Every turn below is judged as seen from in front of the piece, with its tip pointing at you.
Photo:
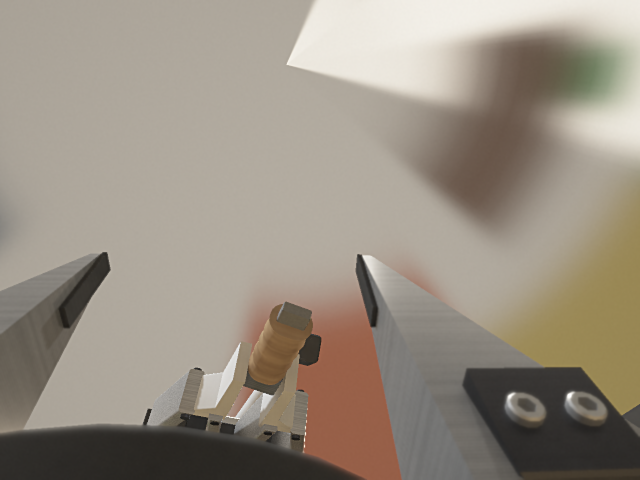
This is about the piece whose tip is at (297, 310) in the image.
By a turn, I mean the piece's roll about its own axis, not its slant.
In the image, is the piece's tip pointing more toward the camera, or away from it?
toward
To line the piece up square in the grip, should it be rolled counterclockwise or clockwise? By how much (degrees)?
counterclockwise, 7 degrees
